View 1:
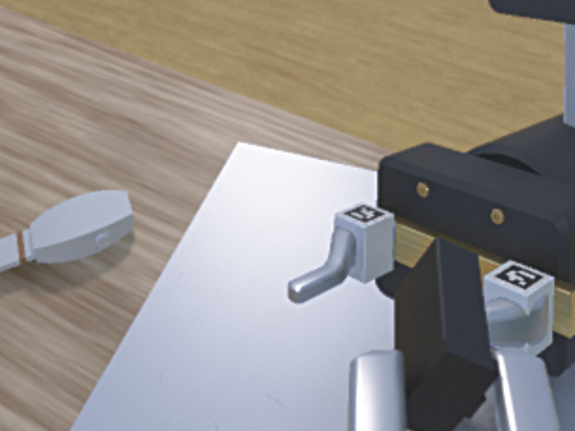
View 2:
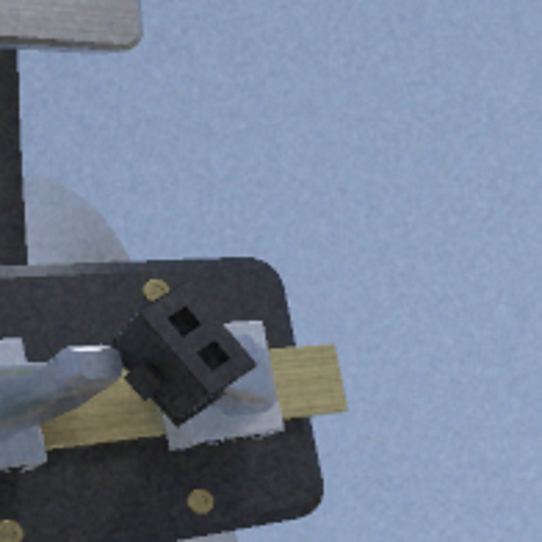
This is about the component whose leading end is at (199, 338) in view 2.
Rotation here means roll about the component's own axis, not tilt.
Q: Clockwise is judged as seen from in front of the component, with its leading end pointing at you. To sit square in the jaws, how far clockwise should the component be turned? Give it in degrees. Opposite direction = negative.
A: 28
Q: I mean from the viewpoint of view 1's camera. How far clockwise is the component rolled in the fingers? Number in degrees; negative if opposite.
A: 28
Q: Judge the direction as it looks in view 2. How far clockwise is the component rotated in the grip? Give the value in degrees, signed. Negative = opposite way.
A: -28
